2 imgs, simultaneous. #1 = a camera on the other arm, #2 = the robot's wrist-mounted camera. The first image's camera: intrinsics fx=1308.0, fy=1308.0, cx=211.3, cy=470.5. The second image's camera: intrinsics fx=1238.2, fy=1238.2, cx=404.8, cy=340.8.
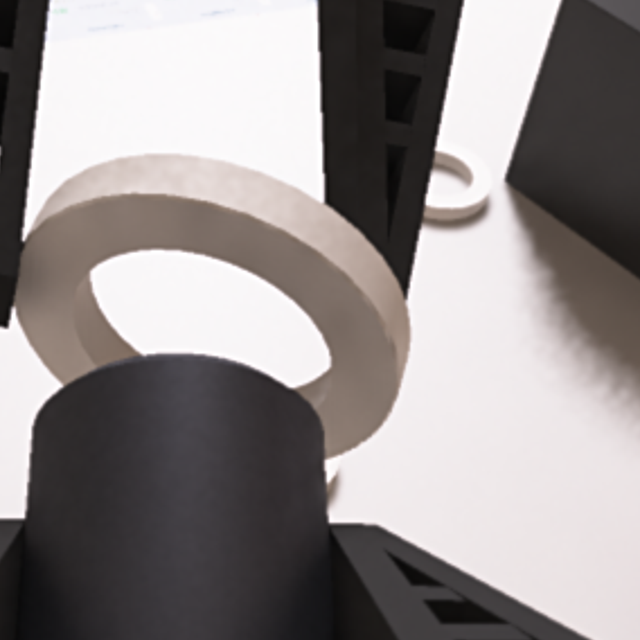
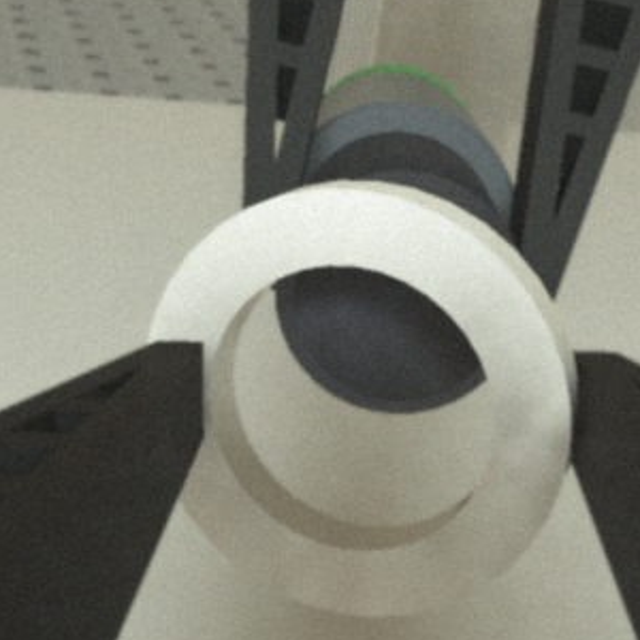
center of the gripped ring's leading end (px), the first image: (200, 348)
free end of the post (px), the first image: (178, 421)
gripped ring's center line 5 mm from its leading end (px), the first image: (214, 309)
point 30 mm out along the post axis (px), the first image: (182, 160)
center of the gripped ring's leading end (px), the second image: (366, 393)
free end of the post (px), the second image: (400, 300)
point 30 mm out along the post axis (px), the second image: (408, 399)
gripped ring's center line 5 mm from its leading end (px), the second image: (348, 410)
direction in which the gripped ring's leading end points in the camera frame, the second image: [0.27, -0.26, 0.93]
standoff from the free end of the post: 12 mm
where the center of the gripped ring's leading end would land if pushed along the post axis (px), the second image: (367, 354)
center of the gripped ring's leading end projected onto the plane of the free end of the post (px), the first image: (199, 458)
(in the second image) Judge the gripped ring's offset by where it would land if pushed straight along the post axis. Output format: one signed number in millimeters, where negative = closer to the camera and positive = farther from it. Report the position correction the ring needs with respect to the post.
-5
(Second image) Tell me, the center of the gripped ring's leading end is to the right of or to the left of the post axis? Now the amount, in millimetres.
left, 3 mm
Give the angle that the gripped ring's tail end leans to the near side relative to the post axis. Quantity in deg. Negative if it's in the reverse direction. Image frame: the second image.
1
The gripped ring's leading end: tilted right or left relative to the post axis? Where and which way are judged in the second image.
right
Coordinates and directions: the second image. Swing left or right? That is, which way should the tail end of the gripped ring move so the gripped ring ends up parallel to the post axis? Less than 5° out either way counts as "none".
right
